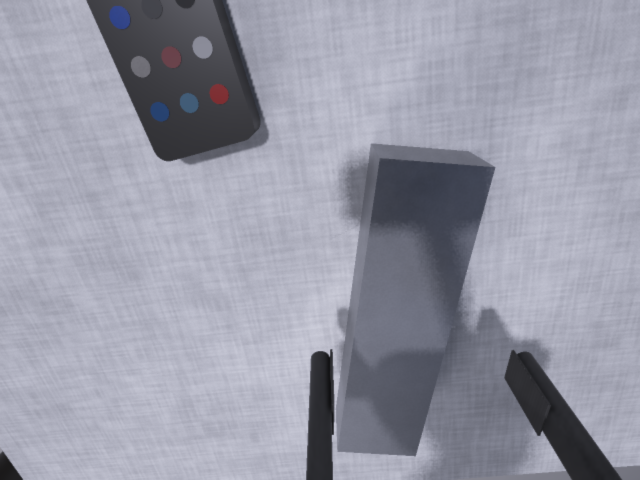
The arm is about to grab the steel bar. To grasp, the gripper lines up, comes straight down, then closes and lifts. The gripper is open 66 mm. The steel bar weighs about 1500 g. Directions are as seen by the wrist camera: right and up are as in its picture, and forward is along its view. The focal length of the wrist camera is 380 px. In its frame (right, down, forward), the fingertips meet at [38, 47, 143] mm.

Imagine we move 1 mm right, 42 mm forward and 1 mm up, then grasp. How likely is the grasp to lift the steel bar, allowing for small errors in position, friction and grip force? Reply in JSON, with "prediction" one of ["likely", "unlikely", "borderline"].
{"prediction": "borderline"}
